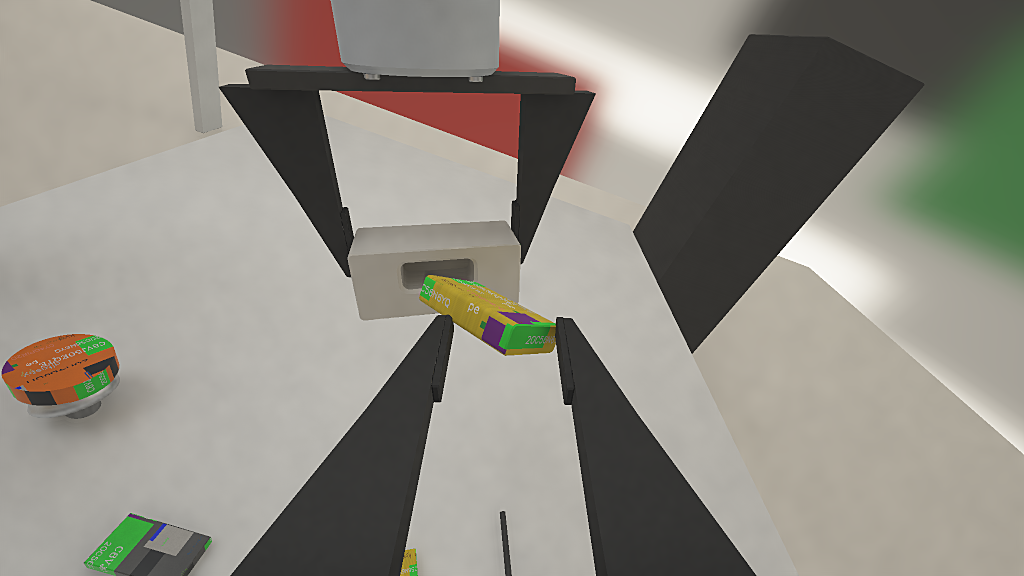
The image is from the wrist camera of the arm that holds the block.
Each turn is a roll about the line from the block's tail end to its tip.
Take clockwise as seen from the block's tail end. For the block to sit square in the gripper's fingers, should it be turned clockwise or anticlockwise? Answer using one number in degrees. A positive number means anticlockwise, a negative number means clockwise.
27
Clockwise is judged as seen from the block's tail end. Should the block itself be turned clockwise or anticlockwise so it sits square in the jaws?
Anticlockwise
